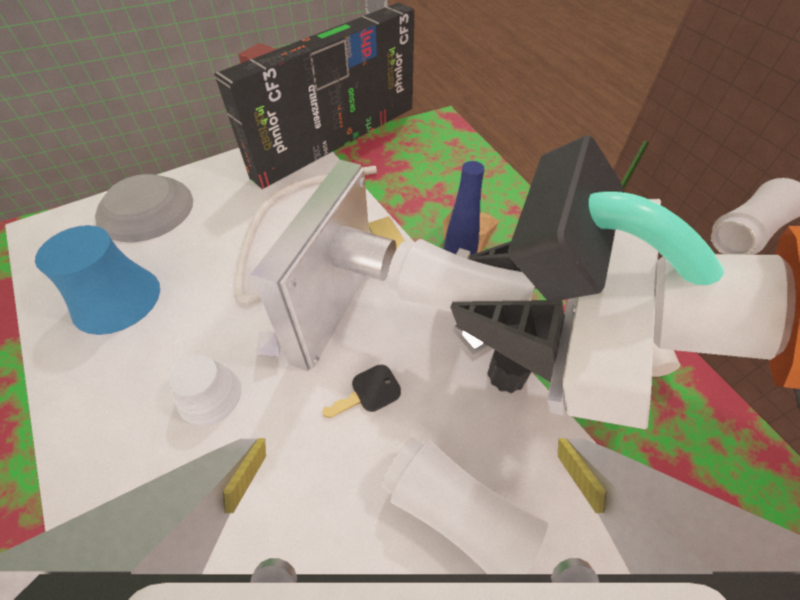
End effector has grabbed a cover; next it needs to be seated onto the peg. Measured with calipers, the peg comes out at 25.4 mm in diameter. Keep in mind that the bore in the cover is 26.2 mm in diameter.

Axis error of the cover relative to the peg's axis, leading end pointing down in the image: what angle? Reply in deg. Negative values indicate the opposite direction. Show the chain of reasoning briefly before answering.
Leading end at (398, 265)
50 mm back along its center line: (481, 293)
If it were straight, that would be at (483, 290)
The difference has a component of 2.6 px down in the image
At about 1.83 px/mm, that's 2.6 / 1.83 = 1.4 mm
Its rear end leans asin(1.4 / 50) = 2° that way, so its leading end points up in the image
Answer: -2
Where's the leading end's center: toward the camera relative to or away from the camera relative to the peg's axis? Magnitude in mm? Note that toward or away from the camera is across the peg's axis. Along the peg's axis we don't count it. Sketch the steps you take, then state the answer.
Leading end at (398, 265), peg at (388, 260)
Gap along the axis ≈ 8.1 mm
Pushed straight on, it lands at (385, 262)
Its miss has a component of 2.5 px toward the camera
Scale that way ≈ 0.46 px/mm
Offset = 2.5 / 0.46 = 5.4 mm
Answer: Toward, 5.4 mm
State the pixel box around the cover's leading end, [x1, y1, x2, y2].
[387, 241, 409, 290]
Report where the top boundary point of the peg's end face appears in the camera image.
(394, 239)
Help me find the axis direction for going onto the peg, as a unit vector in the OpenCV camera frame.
[-0.93, -0.29, 0.22]
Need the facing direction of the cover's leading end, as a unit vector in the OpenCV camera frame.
[-0.91, -0.32, 0.28]
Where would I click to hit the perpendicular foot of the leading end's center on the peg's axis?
(401, 264)
